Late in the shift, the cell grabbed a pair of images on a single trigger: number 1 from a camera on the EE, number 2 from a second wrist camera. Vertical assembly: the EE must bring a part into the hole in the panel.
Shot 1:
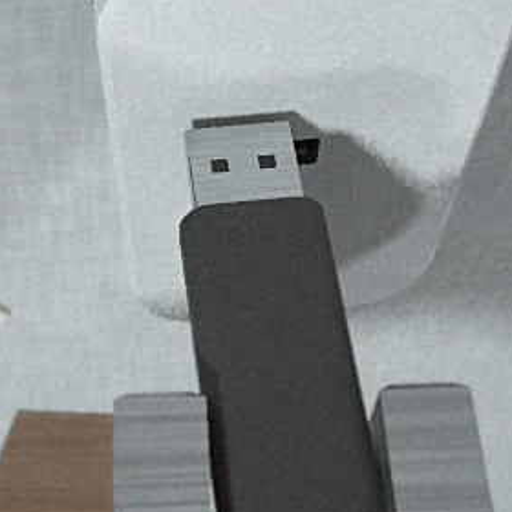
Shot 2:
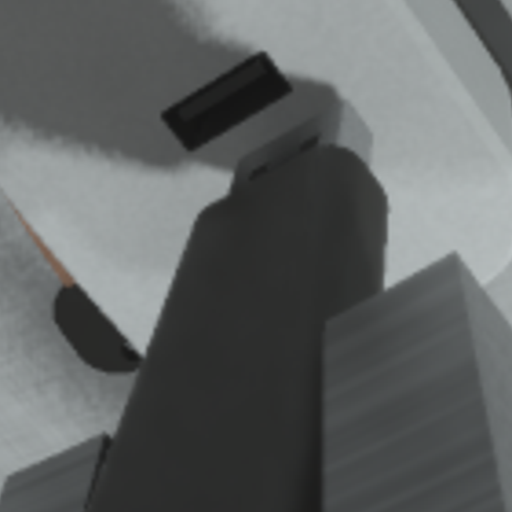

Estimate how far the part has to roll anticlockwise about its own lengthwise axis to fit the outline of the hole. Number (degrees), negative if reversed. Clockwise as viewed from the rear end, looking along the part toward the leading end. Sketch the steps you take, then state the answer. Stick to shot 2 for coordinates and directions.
Across its leading end, its midline runs from (291, 128) to (319, 166)
Matched to the hole, that would run from (291, 128) to (319, 165)
So it's rolled about 1° clockwise
Final answer: 1

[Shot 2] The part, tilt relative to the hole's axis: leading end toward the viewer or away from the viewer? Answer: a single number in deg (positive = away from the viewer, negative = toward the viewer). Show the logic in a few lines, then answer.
Leading end at (305, 147)
30 mm back along its center line: (259, 353)
If it were straight, that would be at (259, 353)
The difference has a component of 0.0 px away from the viewer
At about 11.64 px/mm, that's 0.0 / 11.64 = 0.0 mm
Its rear end leans asin(0.0 / 30) = 0° that way
Final answer: 0

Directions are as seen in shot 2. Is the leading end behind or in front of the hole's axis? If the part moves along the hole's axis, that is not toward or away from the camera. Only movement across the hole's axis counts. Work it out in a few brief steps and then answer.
Shot 2: leading end at (305, 147), hole at (225, 102)
Shot 1: leading end at (235, 136), hole at (268, 155)
Let g be the gap along the axis, d the offset away from shot 2's camera, and s the offset to the right in shot 2
s ≈ 8.2 mm
In shot 2 it looks 1.0 mm out along the axis: 0.45 g + 0.89 d - 0.08 s = 1.0
In shot 1 it looks -2.8 mm out along the axis: 0.79 g - 0.3 d - 0.54 s = -2.8
Solving: g = 2.3 mm, d = 0.7 mm
Final answer: behind

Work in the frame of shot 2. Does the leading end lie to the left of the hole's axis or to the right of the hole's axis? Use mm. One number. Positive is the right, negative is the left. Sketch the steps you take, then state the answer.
Leading end at (305, 147), hole at (225, 102)
Gap along the axis ≈ 2.3 mm
Pushed straight in, it lands at (307, 136)
Its miss has a component of 88.8 px to the right
Scale that way ≈ 10.89 px/mm
Offset = 88.8 / 10.89 = 8.2 mm
Final answer: 8.2
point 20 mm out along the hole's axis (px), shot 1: (294, 295)
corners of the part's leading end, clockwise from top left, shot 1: (183, 128), (289, 119), (285, 145), (183, 154)
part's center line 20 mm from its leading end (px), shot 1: (260, 284)
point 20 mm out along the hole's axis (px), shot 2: (180, 214)
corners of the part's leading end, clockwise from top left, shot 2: (237, 158), (347, 96), (374, 135), (265, 195)
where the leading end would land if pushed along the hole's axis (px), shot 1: (233, 121)
